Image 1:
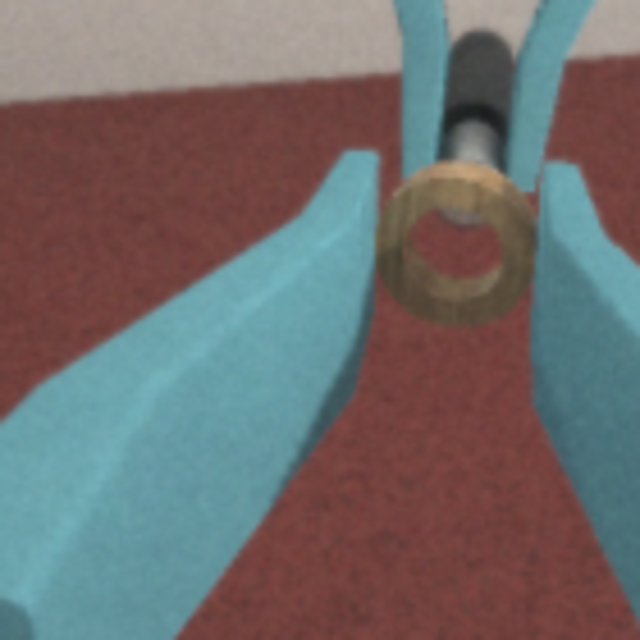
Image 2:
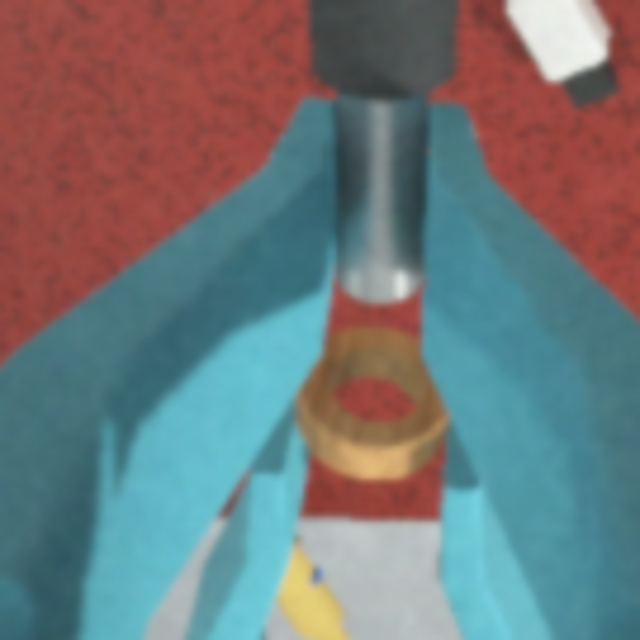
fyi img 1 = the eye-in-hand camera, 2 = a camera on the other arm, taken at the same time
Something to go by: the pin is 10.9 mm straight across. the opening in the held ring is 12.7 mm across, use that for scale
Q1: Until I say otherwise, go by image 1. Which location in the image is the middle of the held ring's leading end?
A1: (460, 234)

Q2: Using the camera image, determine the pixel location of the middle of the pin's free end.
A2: (466, 197)

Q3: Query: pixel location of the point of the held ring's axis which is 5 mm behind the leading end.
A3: (454, 250)

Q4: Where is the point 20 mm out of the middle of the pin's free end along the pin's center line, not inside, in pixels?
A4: (462, 237)

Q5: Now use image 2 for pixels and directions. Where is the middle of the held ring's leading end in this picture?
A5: (376, 383)

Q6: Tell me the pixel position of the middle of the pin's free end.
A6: (380, 283)

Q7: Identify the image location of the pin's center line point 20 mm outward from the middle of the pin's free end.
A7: (378, 407)

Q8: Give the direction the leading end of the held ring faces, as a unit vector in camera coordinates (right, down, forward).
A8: [0.14, -0.84, -0.53]

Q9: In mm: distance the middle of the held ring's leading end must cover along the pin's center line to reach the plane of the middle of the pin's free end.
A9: 16.5 mm

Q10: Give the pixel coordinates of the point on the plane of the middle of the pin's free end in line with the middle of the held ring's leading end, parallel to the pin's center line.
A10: (378, 280)

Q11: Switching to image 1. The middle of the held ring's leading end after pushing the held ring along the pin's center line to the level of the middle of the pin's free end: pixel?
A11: (464, 201)

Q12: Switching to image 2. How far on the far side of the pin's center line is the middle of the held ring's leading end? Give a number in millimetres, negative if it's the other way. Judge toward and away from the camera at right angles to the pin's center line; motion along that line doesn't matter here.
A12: 0.7

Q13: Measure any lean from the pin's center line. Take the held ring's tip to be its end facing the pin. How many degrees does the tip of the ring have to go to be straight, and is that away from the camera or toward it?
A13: 8°, away from the camera

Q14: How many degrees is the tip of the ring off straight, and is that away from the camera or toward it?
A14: 8°, toward the camera
